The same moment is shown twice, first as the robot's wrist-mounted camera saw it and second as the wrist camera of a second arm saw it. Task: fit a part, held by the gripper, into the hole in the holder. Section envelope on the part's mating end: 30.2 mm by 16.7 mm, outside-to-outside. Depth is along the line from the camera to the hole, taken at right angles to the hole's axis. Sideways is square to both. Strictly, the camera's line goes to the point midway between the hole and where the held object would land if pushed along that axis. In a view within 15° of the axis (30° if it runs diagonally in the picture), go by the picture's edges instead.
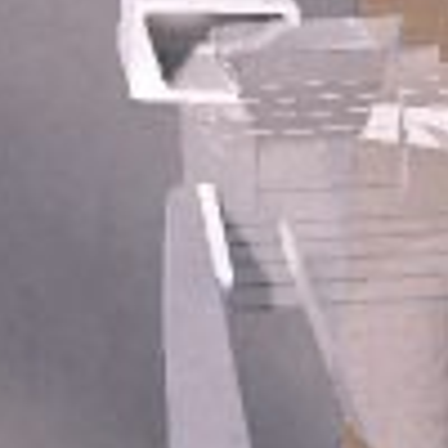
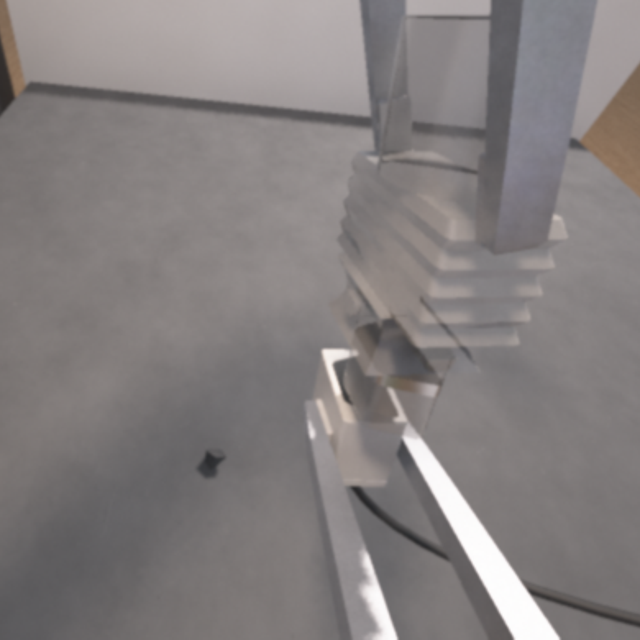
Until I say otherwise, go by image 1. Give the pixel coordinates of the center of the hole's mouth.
(215, 52)
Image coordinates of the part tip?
(282, 59)
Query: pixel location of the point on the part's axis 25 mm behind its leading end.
(312, 100)
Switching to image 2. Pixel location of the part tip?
(376, 402)
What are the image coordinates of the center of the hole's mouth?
(360, 382)
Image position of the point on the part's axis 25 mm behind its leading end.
(393, 341)
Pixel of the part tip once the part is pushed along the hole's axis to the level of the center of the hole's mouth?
(373, 411)
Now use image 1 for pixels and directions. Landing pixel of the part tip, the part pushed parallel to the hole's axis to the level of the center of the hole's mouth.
(278, 52)
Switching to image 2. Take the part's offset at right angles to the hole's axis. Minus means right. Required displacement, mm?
6.2 mm
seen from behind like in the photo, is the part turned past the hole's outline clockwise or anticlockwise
anticlockwise
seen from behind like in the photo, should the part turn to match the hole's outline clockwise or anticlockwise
clockwise
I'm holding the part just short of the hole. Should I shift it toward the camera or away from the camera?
I should shift it away from the camera.
